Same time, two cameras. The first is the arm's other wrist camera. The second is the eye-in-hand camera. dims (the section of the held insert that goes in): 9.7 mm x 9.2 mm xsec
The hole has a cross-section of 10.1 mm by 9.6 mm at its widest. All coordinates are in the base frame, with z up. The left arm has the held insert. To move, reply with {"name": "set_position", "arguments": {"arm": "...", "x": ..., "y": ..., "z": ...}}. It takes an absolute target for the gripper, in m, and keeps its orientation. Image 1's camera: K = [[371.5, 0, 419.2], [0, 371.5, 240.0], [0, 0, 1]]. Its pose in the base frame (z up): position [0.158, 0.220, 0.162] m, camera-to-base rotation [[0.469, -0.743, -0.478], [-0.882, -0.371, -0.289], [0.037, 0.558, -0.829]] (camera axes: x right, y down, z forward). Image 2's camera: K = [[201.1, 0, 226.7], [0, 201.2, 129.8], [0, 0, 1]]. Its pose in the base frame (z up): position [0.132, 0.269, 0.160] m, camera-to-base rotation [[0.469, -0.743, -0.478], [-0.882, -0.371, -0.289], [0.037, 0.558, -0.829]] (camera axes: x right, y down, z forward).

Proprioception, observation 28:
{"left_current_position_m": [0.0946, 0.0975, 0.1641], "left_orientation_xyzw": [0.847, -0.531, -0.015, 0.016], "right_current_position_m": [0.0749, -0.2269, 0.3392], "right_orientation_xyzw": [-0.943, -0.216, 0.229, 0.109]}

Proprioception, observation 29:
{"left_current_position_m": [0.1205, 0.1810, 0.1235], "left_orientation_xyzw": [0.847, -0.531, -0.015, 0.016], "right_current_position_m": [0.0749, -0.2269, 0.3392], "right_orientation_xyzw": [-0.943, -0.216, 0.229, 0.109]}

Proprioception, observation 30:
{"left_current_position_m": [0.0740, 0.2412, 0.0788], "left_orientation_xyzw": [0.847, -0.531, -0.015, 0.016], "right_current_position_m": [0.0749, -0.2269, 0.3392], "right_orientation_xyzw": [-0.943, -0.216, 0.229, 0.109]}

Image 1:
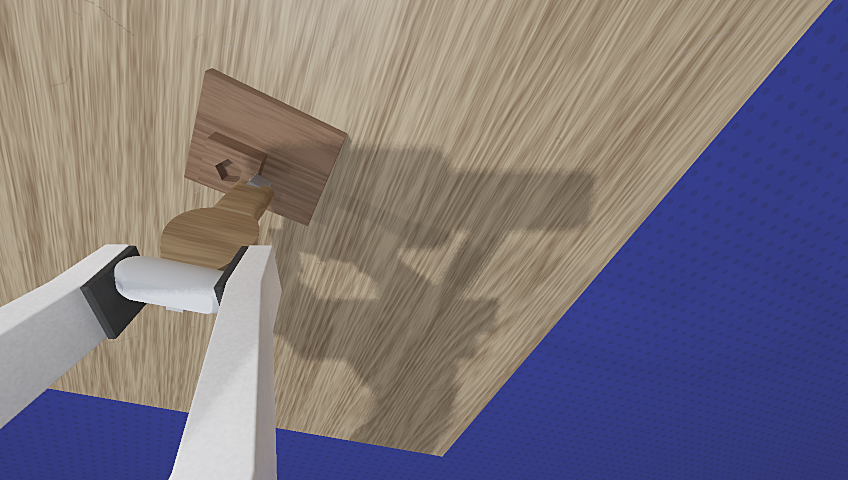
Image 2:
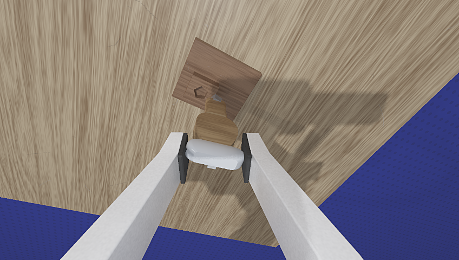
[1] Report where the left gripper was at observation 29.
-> [0.1205, 0.1810, 0.1235]
